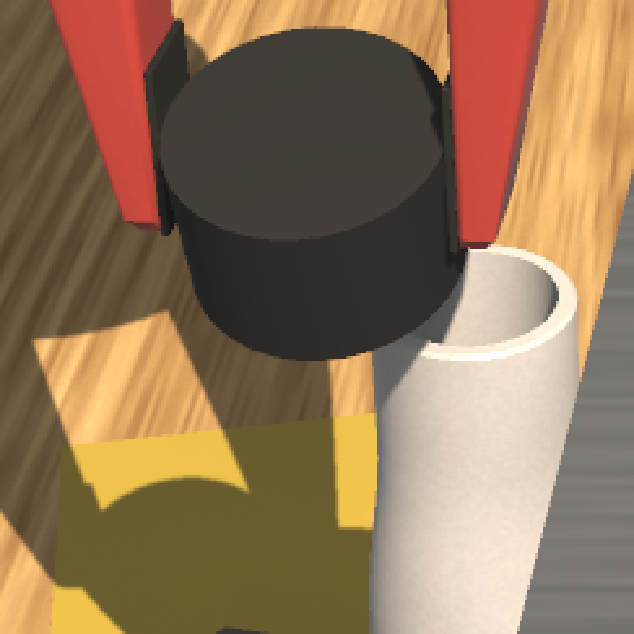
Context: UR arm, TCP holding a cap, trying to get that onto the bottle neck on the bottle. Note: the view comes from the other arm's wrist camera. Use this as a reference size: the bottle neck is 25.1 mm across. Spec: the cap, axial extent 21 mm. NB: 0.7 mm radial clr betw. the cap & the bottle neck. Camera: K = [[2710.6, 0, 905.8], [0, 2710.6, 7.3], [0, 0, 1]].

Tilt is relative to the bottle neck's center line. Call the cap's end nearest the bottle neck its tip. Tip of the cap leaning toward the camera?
No
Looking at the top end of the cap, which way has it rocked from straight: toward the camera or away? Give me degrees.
Toward the camera, 18°
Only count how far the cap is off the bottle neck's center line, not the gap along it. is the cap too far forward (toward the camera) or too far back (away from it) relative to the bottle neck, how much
too far forward, 11.6 mm
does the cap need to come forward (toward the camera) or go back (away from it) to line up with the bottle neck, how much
back, 11.6 mm
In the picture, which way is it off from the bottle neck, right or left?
left
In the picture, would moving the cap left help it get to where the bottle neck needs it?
No
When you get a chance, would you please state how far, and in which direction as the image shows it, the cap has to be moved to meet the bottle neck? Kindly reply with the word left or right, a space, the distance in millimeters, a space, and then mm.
right 16.1 mm
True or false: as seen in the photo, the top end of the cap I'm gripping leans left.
True
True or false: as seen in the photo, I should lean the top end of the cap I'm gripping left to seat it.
False
